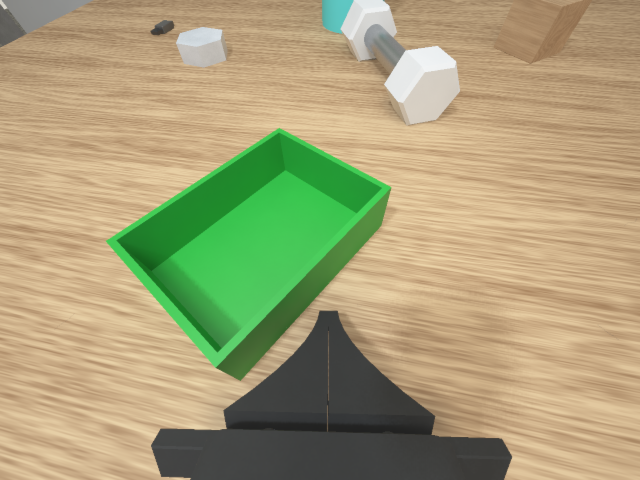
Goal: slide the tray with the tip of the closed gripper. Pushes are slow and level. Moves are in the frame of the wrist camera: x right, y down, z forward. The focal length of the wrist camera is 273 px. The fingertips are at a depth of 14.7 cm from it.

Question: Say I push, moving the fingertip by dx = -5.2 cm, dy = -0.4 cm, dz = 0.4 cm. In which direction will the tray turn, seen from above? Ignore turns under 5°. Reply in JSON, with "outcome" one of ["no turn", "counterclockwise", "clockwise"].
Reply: {"outcome": "clockwise"}

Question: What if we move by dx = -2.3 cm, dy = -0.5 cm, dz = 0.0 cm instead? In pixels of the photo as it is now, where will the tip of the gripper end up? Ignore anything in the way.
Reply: [284, 313]
